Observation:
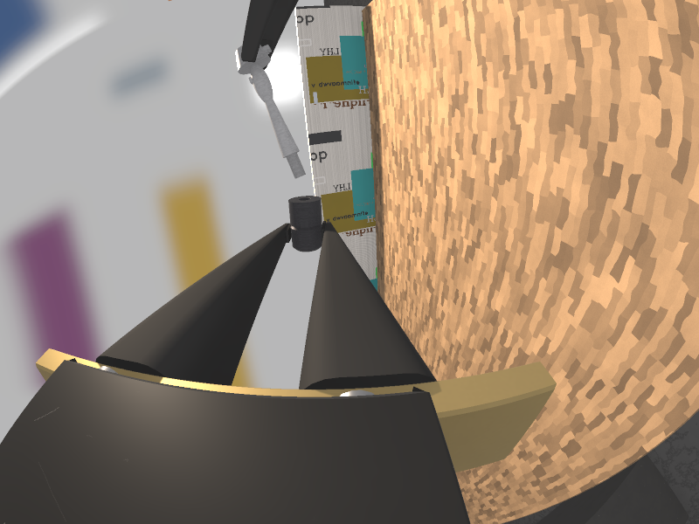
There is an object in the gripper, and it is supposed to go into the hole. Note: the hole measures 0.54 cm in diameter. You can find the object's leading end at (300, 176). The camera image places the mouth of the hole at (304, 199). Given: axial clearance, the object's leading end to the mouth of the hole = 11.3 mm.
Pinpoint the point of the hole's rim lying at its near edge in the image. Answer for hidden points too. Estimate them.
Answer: (304, 200)
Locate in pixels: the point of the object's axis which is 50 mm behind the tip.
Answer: (258, 76)
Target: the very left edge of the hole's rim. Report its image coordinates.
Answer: (298, 199)
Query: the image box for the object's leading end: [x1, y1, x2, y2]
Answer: [295, 174, 305, 178]
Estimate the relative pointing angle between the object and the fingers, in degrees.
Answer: 36°
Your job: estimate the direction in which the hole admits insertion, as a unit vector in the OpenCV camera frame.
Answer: [0.01, 0.90, 0.43]
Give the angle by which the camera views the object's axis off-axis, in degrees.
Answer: 89°
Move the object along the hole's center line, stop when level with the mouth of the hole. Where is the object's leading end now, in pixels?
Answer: (302, 201)
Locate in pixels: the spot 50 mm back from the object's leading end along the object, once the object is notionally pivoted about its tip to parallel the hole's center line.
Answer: (297, 64)
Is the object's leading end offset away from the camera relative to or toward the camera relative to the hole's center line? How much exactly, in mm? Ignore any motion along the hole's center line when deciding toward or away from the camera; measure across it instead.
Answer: Can't tell exactly from this view: somewhere between 13 mm toward and 3 mm toward. A closer look or another angle would help.
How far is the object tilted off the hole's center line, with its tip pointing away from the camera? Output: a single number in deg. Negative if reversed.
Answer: -6
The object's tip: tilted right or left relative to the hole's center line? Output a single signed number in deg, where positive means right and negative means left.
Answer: 20
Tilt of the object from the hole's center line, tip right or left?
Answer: Right
